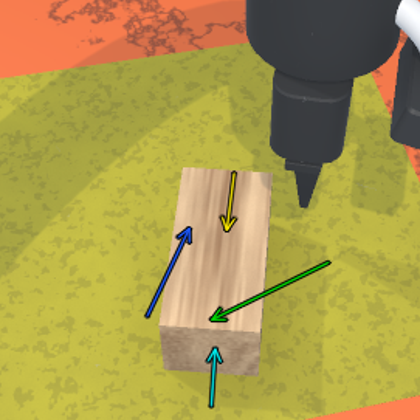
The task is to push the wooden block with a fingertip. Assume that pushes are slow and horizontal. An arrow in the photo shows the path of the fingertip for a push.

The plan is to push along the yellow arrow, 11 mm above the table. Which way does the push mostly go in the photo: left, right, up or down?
down

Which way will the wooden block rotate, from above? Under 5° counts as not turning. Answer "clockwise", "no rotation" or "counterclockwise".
no rotation
